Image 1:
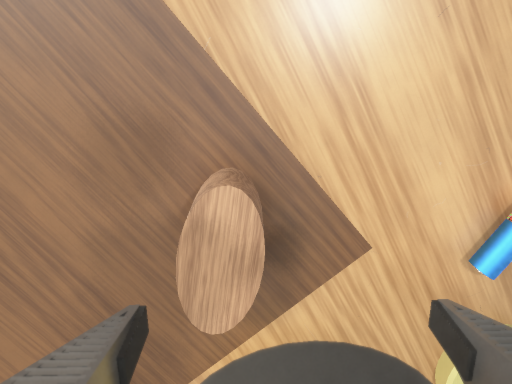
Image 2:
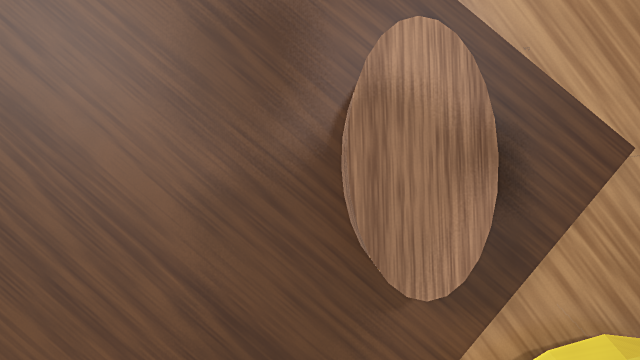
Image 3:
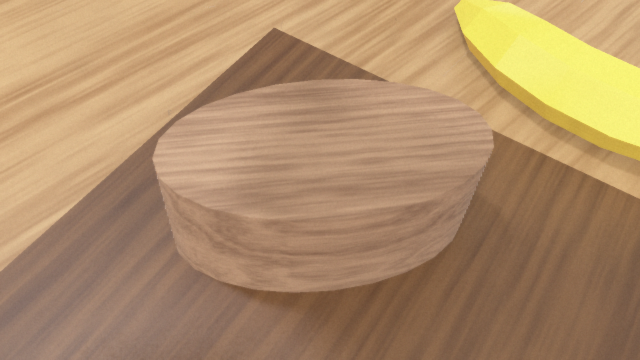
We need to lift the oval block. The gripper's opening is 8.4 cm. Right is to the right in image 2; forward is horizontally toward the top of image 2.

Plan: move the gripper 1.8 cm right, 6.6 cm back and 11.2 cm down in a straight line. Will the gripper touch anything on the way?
No.
